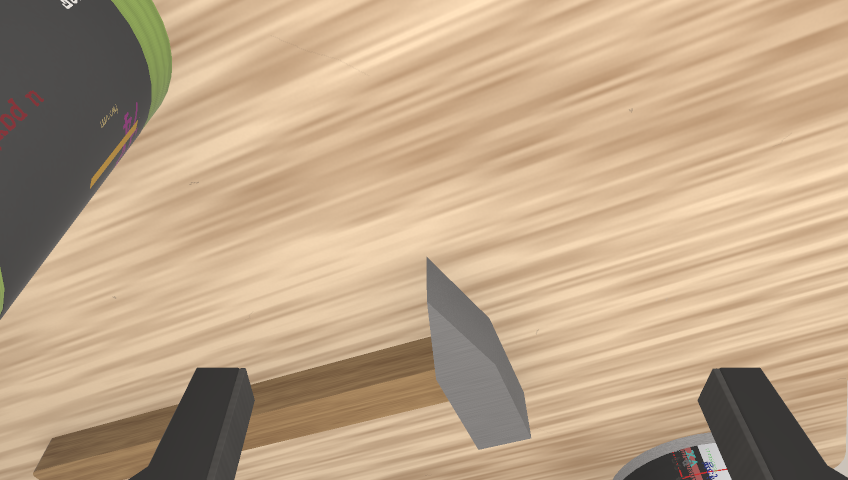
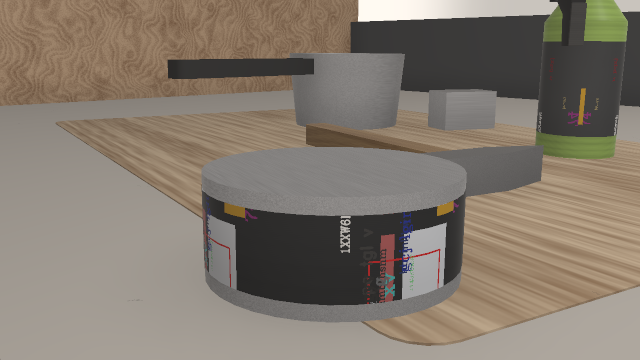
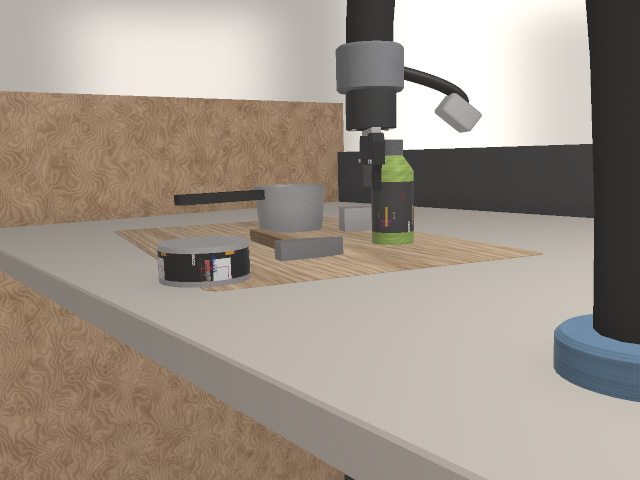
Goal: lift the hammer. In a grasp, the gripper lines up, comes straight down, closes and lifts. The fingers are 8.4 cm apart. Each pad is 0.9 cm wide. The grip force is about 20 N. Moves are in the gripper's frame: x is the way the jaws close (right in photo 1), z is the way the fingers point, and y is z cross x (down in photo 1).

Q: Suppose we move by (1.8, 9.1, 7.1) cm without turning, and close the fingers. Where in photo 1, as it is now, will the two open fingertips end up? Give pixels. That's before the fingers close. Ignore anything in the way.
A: (384, 381) and (608, 381)

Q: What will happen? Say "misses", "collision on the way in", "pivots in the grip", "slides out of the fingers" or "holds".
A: collision on the way in
